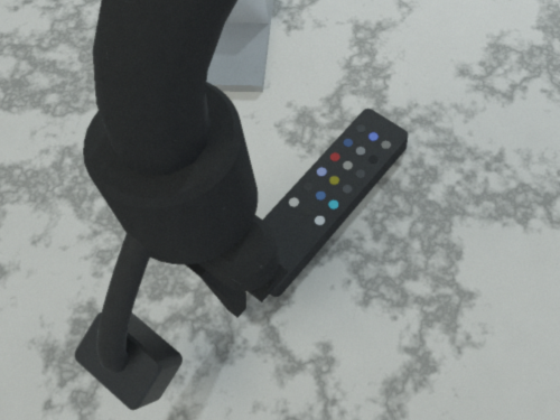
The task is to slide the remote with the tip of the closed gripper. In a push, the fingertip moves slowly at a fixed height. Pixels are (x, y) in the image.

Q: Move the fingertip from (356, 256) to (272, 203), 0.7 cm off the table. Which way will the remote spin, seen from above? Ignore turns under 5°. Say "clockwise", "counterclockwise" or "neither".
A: clockwise
